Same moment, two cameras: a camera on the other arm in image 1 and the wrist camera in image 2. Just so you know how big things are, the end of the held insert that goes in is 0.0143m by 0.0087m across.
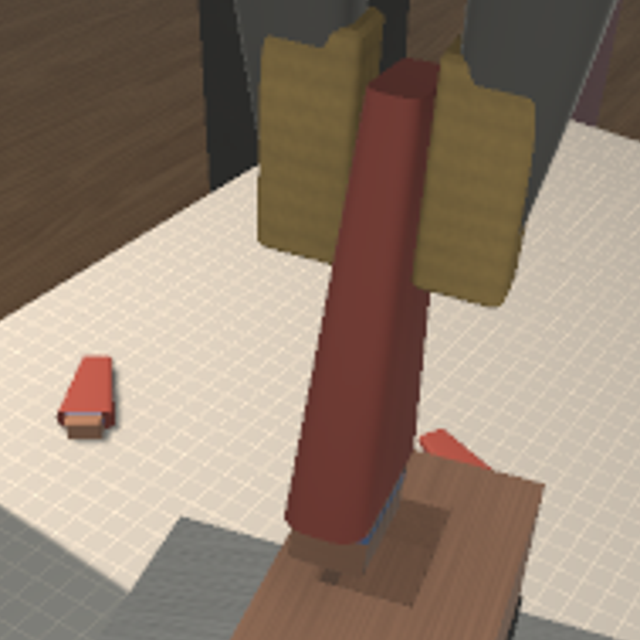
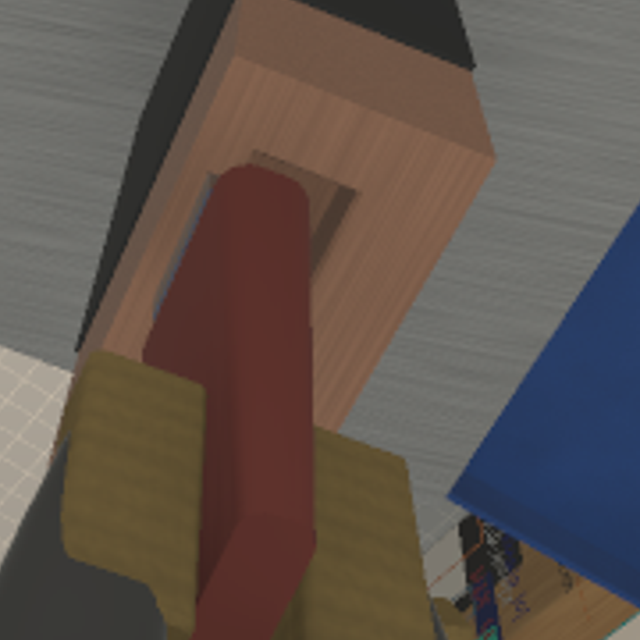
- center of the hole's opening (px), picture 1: (386, 541)
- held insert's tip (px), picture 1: (345, 533)
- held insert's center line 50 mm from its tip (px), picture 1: (411, 79)
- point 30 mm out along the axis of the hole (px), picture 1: (406, 324)
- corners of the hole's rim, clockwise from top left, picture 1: (366, 485), (449, 507), (410, 603), (319, 577)
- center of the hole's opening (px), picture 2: (272, 240)
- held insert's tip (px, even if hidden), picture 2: (221, 247)
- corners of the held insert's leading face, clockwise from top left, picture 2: (209, 172), (288, 202), (234, 319), (157, 291)
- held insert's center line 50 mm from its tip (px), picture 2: (242, 603)
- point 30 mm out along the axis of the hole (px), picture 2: (262, 446)
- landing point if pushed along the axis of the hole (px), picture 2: (222, 239)
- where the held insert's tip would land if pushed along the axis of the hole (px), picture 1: (344, 542)
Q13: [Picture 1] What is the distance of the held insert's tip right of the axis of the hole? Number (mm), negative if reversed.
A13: -4.9
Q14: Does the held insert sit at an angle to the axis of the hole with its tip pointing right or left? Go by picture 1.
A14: left
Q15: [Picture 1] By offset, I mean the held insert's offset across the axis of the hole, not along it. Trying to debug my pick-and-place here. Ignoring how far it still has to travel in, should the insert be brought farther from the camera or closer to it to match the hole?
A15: Farther
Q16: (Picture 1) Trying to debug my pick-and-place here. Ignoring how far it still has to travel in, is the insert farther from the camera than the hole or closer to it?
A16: Closer
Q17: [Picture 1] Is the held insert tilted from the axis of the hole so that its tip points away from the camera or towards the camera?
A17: towards
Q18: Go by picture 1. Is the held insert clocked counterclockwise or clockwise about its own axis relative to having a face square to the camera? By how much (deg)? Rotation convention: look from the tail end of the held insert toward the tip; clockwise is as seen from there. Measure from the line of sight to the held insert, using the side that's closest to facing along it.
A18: clockwise, 14 degrees
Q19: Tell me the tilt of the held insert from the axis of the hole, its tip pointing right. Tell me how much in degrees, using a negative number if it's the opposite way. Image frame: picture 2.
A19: -5
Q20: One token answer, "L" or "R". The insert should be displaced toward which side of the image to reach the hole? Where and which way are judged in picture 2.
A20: R
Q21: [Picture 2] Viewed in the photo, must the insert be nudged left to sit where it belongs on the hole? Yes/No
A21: No
